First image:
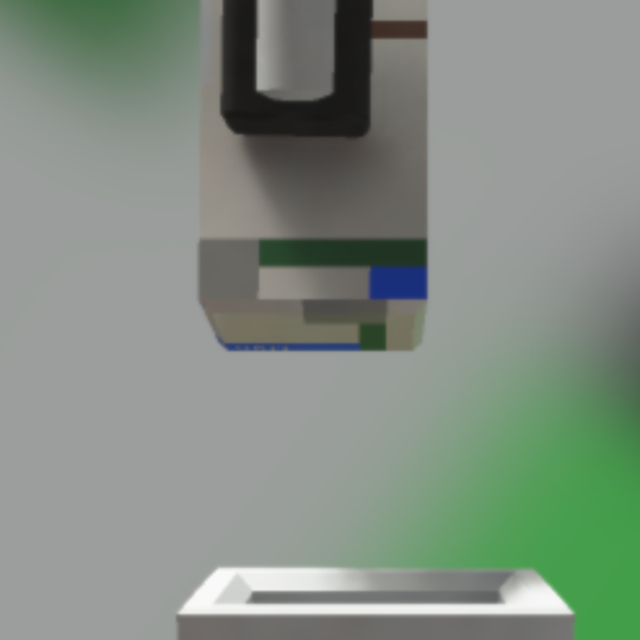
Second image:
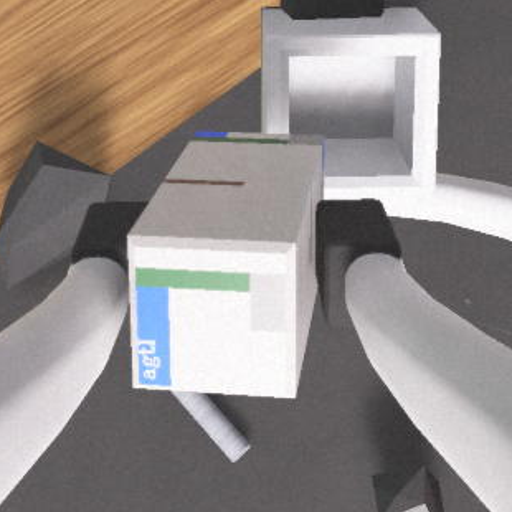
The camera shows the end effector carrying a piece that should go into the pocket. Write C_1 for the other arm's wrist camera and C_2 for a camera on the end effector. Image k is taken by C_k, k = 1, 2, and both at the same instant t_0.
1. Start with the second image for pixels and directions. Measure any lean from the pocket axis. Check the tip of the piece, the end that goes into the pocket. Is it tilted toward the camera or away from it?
Away from it

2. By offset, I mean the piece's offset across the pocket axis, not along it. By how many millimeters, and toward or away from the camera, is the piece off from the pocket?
1 mm away from the camera.

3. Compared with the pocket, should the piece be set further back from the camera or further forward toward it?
Further forward

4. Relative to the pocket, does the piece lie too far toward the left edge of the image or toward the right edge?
It lies too far toward the left edge.

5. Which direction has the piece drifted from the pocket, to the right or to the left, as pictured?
It has drifted to the left.

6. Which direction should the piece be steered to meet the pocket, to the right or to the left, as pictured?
It should be steered to the right.

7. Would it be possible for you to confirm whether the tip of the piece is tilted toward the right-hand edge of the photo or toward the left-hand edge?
It is tilted toward the right-hand edge.

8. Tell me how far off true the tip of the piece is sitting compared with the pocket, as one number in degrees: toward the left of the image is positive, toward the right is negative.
-9°

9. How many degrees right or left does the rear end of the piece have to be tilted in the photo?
9° right.
